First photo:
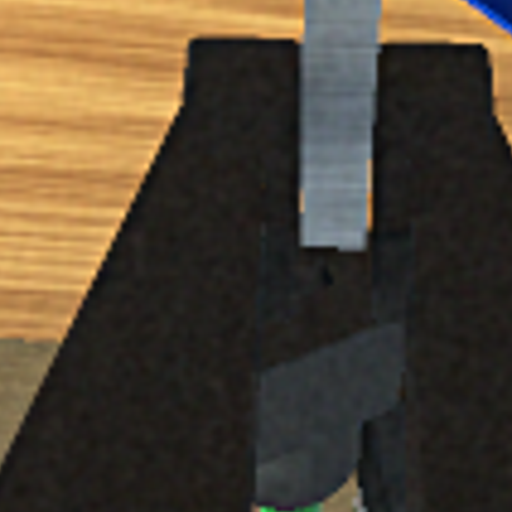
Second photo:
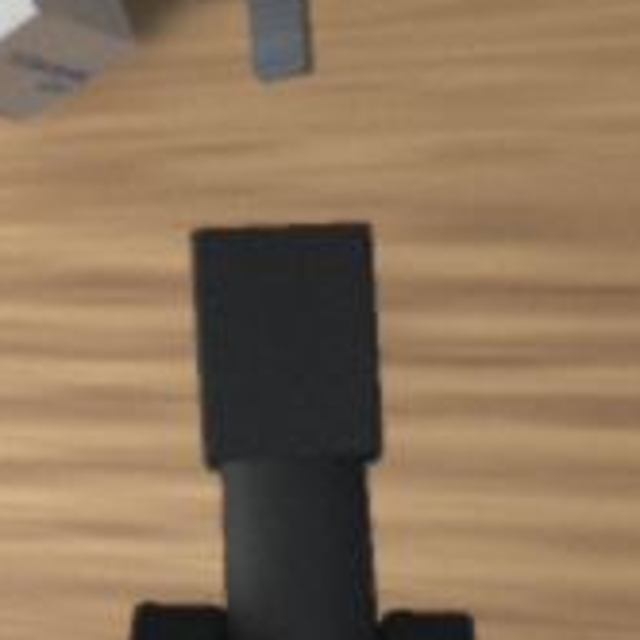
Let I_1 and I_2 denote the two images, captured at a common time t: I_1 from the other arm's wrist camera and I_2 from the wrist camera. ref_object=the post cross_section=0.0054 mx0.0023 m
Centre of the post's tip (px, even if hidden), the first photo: (332, 237)
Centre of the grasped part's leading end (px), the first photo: (300, 283)
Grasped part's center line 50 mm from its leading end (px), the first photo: (292, 486)
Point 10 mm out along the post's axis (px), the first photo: (330, 291)
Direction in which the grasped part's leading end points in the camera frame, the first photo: [0.05, -0.57, -0.82]
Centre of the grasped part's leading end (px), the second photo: (281, 241)
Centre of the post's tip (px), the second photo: (283, 77)
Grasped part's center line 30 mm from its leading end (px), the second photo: (298, 553)
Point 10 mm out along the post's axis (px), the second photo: (291, 185)
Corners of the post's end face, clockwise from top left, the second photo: (258, 80), (302, 70), (308, 75), (265, 84)
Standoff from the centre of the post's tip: 14.2 mm
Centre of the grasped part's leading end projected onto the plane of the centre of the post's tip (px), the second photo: (271, 92)
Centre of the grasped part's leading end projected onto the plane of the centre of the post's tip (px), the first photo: (300, 206)

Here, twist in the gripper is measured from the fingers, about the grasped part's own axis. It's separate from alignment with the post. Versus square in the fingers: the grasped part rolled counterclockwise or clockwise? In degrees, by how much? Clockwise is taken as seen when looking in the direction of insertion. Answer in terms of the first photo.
0 deg

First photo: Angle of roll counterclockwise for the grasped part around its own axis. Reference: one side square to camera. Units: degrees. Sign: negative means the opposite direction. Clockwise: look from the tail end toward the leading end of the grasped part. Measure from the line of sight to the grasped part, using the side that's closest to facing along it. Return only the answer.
-26

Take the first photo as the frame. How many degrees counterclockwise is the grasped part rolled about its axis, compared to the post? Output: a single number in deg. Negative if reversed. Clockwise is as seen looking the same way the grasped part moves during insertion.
-26

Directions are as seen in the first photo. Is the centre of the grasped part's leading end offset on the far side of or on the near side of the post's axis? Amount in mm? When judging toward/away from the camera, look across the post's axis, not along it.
Far side, 2.9 mm

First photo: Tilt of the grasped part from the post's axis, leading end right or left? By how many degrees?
Right, 1 deg

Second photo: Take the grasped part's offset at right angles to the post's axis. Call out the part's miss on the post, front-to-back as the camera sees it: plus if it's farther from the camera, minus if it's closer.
+3.9 mm

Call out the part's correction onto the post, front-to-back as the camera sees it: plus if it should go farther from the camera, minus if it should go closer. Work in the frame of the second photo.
-3.9 mm
